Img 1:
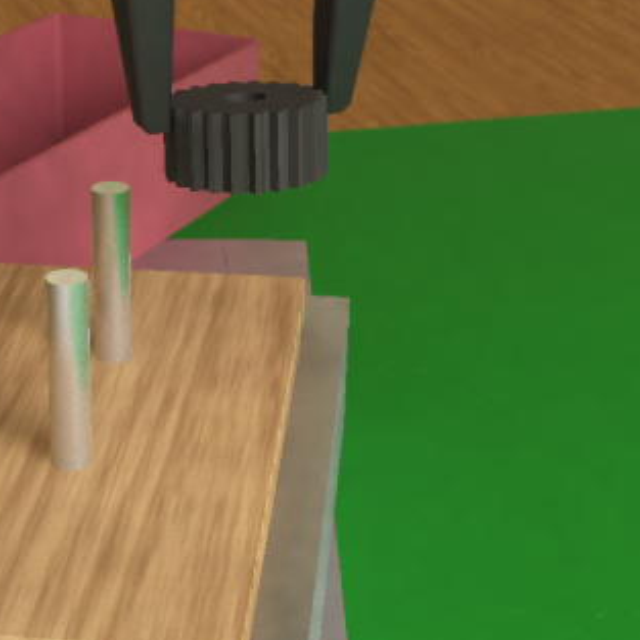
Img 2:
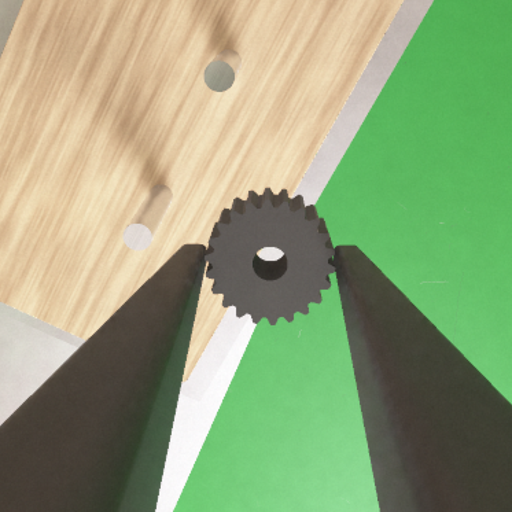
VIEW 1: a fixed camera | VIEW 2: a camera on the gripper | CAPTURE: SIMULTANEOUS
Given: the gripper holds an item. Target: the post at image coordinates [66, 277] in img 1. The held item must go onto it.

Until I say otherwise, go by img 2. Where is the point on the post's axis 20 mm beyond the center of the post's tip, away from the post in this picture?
(123, 262)

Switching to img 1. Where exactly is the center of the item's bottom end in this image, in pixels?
(245, 174)

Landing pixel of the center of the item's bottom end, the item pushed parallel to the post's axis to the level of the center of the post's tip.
(244, 245)

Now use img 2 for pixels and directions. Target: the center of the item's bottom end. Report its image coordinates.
(270, 245)

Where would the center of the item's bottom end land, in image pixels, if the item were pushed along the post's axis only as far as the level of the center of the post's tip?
(270, 226)

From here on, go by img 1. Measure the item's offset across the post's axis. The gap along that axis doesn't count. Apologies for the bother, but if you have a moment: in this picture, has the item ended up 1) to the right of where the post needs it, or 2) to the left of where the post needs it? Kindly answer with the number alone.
1

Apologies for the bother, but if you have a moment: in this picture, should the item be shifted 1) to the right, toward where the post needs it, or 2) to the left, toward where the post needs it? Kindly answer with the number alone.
2

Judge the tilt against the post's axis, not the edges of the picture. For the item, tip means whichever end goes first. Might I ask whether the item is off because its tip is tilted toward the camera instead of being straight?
Yes

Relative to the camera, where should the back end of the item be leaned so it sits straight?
Toward the camera

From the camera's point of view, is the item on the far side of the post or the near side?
The far side

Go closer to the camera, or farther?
Closer.

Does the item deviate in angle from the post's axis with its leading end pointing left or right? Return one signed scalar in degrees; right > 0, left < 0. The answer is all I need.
+2

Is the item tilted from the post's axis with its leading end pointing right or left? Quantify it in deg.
2 degrees right

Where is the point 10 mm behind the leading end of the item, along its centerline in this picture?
(245, 128)

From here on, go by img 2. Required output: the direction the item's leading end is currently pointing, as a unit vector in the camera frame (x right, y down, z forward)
[-0.01, -0.20, 0.98]

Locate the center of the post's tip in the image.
(137, 237)

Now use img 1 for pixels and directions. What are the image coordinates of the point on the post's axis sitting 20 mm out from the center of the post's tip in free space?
(64, 187)

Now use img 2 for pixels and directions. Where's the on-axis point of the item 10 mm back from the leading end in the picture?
(270, 256)

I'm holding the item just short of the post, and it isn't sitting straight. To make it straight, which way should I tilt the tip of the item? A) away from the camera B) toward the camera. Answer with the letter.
B

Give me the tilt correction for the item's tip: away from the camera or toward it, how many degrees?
Toward the camera, 5°
